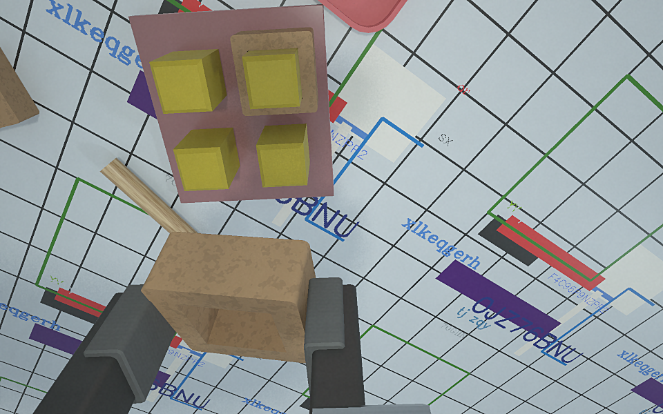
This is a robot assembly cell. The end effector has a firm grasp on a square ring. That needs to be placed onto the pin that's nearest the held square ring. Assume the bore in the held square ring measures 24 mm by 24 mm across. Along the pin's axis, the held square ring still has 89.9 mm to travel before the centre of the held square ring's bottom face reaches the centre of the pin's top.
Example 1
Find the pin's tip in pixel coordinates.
(281, 167)

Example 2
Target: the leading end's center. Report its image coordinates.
(252, 274)

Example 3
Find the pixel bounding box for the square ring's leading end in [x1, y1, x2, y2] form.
[167, 230, 322, 310]

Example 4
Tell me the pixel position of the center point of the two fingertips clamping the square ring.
(239, 306)

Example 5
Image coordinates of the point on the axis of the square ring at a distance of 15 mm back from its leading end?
(238, 322)

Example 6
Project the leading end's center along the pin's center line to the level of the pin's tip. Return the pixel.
(284, 156)

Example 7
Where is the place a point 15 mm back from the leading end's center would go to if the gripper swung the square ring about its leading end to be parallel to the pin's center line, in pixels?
(242, 311)

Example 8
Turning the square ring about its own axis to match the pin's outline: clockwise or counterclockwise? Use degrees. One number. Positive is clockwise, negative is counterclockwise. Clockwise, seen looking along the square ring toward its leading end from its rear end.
0

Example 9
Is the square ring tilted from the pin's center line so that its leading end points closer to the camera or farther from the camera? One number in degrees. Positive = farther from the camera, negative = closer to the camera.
-20

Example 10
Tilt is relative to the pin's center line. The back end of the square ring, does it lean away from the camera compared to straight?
Yes

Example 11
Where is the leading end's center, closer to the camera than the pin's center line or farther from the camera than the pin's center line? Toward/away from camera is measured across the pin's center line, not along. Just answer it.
Closer

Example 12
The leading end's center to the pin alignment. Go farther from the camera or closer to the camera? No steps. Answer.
Farther

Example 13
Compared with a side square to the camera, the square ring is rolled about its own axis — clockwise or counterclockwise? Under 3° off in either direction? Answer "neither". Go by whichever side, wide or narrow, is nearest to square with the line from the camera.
Counterclockwise

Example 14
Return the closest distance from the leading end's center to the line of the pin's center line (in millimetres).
6.2 mm
